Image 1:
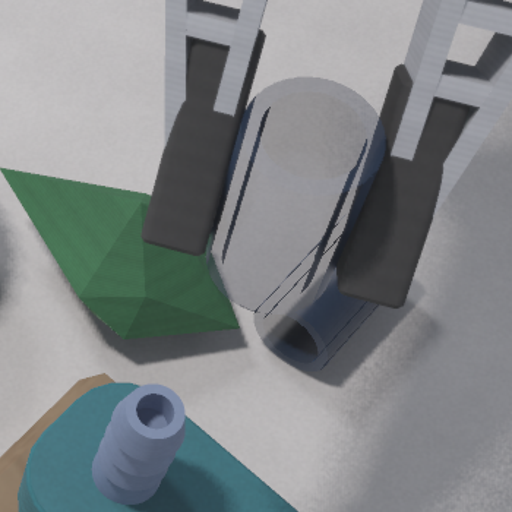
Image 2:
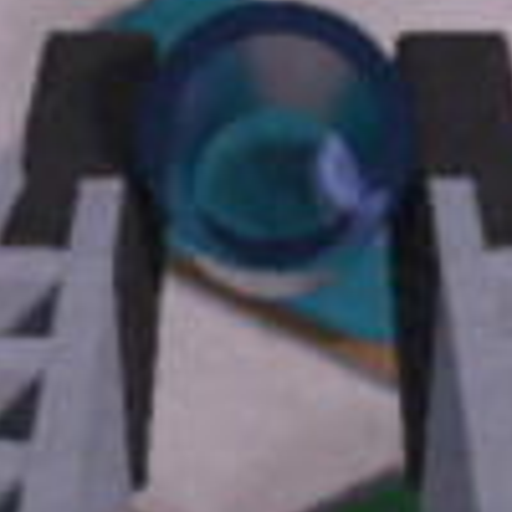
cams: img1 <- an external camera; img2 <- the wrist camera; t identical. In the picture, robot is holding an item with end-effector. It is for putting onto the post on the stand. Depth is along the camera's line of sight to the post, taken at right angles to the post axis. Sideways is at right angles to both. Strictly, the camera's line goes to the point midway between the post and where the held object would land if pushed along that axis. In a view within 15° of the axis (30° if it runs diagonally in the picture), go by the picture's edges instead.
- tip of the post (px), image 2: (367, 166)
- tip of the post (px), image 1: (155, 411)
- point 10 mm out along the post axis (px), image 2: (364, 150)
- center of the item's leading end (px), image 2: (276, 188)
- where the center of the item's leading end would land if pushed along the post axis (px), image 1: (203, 384)
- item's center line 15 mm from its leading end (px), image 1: (293, 189)

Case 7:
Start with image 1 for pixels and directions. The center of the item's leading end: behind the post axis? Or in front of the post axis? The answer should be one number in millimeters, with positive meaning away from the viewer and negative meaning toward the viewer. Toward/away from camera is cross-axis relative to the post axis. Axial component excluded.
+7.1
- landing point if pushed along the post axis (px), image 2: (307, 236)
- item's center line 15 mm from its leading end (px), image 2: (276, 160)
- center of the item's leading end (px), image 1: (268, 260)
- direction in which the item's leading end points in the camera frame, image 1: [0.00, 0.44, 0.90]
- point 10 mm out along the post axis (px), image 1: (169, 381)
